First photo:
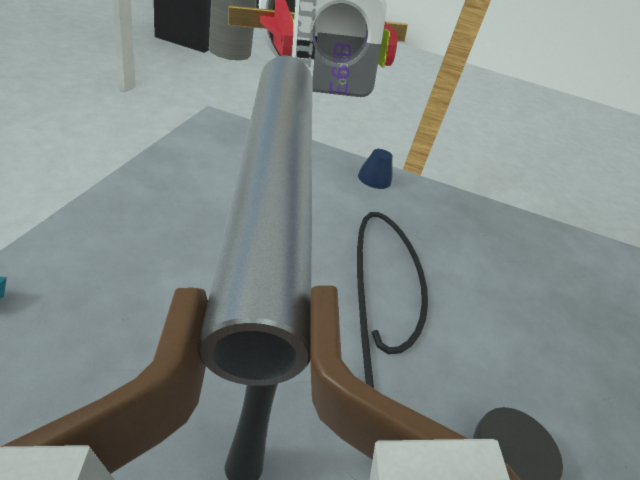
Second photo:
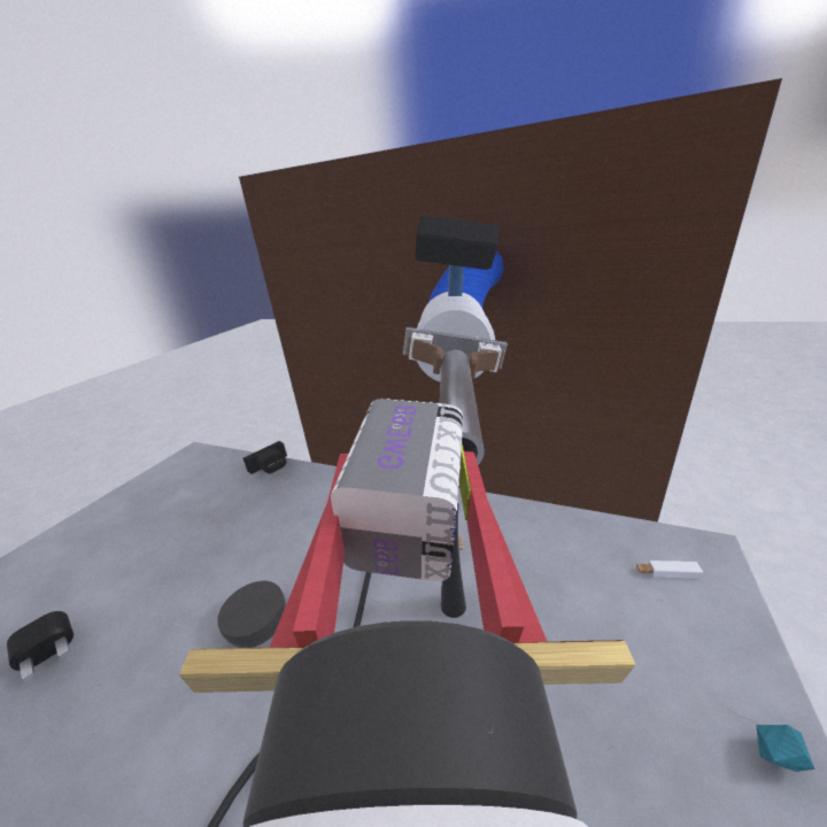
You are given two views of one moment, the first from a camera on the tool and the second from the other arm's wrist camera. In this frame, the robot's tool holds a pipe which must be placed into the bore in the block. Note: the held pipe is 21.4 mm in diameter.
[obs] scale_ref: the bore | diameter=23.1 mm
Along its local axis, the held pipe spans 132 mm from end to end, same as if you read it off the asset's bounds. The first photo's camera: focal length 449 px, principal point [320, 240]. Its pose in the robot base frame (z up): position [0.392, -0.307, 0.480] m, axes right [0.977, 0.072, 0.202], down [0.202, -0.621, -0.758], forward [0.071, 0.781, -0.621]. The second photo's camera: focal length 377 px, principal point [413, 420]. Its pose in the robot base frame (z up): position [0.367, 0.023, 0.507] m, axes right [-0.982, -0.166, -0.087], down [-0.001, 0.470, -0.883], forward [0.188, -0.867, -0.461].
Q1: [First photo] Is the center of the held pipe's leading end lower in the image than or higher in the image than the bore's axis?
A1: lower

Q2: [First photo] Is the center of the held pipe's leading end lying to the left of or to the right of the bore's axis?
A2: left

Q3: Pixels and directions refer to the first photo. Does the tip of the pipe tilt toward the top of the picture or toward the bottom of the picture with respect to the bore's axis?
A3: up

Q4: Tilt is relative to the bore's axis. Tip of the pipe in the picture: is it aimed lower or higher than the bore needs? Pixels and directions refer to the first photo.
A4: higher

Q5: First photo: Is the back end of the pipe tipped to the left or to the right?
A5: right

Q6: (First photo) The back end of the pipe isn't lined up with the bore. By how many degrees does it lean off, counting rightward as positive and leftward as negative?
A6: +2.8°
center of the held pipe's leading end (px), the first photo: [286, 82]
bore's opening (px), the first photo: [340, 34]
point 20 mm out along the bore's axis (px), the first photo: [340, 42]
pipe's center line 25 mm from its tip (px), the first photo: [283, 108]
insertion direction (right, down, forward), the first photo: [0.04, -0.52, 0.85]
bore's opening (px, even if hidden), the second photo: [413, 432]
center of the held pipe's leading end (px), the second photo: [460, 452]
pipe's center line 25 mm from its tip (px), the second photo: [459, 427]
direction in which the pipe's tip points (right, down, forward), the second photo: [-0.08, 0.45, -0.89]
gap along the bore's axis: 12.4 mm
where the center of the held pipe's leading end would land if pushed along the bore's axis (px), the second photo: [459, 470]
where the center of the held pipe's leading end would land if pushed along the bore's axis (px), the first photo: [289, 75]

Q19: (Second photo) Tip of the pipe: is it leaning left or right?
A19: Right.

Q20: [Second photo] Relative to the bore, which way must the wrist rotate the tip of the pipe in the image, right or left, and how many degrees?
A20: Left, 3.1 degrees

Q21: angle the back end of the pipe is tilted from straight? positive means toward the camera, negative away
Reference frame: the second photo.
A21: -9.3°

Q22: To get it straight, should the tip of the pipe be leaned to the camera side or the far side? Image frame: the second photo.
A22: Lean it 9.3° to the far side.
